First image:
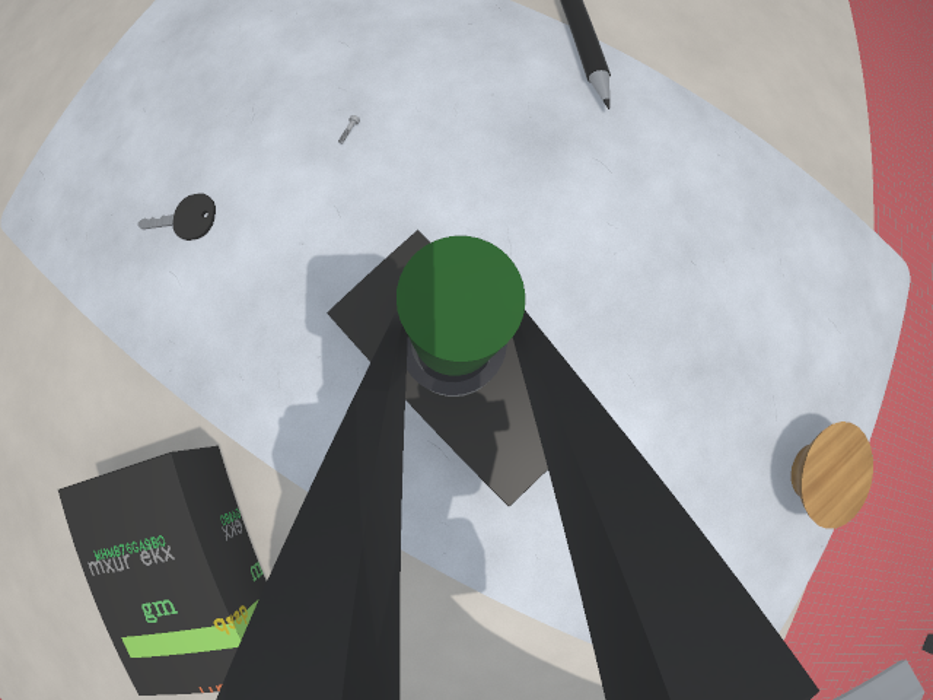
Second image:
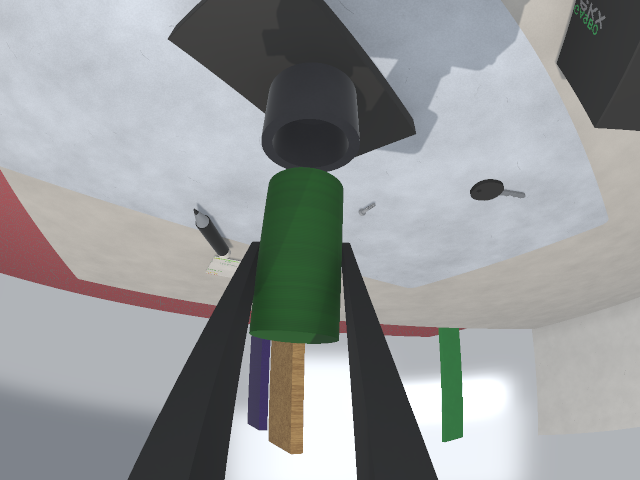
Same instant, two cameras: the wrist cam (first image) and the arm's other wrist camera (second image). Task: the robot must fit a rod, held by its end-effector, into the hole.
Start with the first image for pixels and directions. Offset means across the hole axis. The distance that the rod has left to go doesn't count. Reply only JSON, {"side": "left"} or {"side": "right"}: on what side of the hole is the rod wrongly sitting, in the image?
{"side": "right"}
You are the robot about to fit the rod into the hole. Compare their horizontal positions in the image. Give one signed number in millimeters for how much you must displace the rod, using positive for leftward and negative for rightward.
+1 mm
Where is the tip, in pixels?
[454, 332]
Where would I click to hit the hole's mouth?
[452, 340]
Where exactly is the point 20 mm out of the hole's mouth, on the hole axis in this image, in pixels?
[451, 332]
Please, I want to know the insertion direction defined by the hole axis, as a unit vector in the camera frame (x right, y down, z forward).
[-0.02, 0.13, 0.99]
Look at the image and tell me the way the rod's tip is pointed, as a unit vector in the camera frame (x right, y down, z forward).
[-0.05, 0.12, 0.99]
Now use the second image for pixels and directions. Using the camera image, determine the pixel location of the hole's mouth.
[310, 145]
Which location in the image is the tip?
[305, 189]
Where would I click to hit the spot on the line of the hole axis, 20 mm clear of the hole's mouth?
[308, 186]
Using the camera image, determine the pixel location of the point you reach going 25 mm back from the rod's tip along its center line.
[300, 253]
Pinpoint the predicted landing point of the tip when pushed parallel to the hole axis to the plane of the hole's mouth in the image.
[307, 144]
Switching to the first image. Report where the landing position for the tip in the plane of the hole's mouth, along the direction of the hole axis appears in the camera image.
[455, 341]
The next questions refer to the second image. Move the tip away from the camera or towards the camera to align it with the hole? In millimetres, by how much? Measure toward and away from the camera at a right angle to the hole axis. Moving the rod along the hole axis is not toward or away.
1 mm away
